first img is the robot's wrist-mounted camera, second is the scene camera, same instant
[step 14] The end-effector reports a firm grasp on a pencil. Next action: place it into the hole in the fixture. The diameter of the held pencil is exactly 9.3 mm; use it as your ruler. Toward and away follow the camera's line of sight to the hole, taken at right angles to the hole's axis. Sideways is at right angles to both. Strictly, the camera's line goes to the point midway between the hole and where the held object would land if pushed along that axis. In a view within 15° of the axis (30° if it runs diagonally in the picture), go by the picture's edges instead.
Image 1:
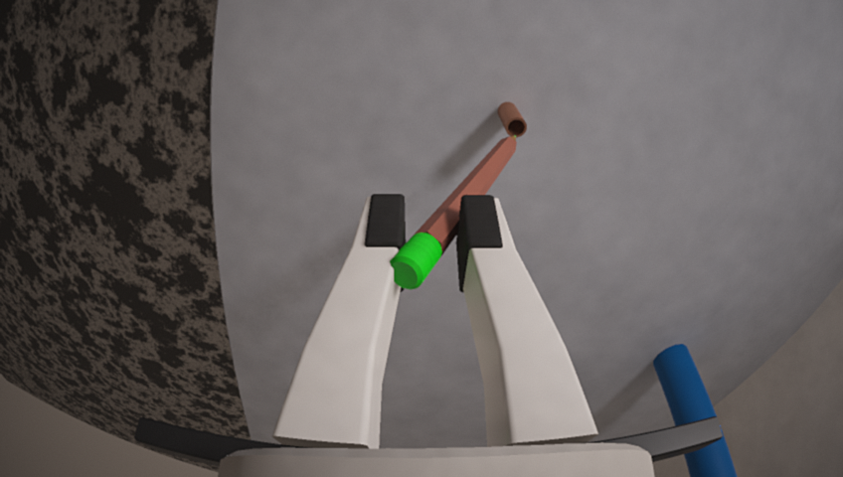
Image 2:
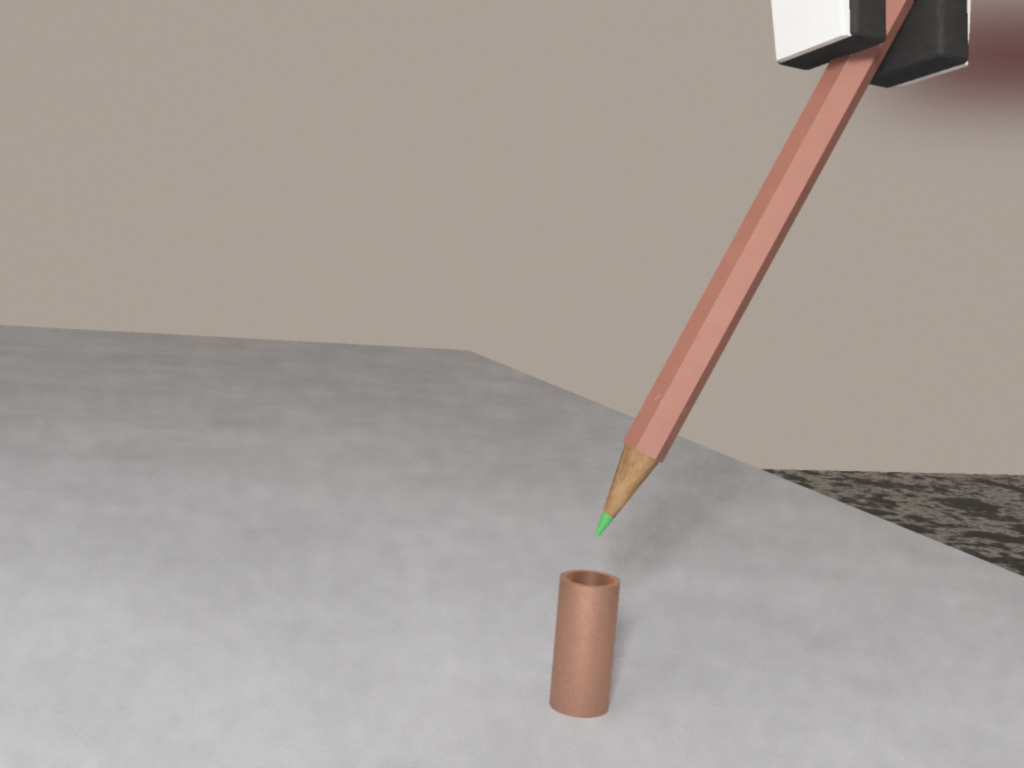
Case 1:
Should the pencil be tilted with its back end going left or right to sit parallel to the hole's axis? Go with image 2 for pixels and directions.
Left
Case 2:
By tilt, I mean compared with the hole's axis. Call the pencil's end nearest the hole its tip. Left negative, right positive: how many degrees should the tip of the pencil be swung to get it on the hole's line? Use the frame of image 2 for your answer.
23°
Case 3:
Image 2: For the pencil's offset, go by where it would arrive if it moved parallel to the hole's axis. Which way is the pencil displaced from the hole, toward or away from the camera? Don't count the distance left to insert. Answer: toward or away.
away
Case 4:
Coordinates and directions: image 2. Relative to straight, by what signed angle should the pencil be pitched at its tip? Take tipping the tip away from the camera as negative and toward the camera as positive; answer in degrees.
-7°
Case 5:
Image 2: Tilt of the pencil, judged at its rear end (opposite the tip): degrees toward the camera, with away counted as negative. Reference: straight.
-7°
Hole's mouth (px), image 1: [516, 127]
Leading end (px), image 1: [515, 136]
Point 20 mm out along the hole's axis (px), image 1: [524, 142]
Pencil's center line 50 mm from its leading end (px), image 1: [494, 162]
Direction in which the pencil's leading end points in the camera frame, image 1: [0.40, -0.45, 0.80]
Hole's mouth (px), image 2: [590, 578]
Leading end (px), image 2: [597, 535]
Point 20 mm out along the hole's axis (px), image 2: [598, 481]
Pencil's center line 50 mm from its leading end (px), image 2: [714, 320]
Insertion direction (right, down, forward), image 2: [-0.08, 0.99, 0.11]
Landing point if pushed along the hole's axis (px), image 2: [593, 574]
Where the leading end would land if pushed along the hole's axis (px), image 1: [512, 130]
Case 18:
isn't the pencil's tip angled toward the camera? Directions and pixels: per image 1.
no
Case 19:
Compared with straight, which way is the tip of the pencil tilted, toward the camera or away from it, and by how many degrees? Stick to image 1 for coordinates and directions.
Away from the camera, 20°
